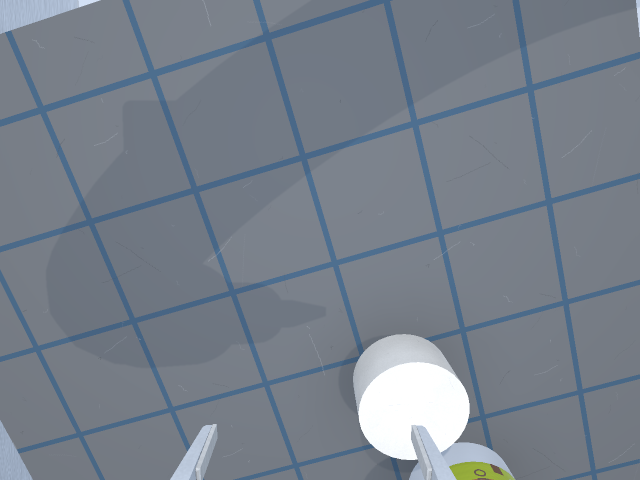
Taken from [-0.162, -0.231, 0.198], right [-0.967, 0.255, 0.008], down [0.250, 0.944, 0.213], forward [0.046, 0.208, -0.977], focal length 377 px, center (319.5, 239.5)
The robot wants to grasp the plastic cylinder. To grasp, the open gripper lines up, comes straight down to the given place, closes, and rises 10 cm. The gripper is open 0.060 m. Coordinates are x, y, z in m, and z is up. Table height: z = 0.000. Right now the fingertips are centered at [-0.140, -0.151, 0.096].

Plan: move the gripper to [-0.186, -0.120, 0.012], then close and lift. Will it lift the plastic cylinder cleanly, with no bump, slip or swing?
No

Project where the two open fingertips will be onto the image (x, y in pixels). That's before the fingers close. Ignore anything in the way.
[356, 349] and [467, 350]

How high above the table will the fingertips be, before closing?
0.012 m

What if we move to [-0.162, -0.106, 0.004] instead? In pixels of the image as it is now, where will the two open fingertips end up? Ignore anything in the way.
[319, 374] and [424, 374]

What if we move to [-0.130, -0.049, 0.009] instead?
[292, 476] and [393, 476]
